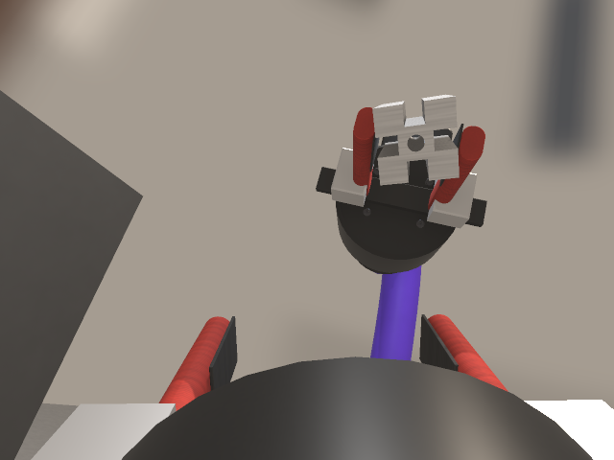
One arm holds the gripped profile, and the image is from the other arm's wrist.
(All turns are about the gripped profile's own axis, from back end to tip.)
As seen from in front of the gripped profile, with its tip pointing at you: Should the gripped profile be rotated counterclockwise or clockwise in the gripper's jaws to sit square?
Clockwise

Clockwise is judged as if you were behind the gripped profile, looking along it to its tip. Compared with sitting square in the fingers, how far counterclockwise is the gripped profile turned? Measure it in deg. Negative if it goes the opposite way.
-18

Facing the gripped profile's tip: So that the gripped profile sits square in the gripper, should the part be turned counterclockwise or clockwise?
Clockwise
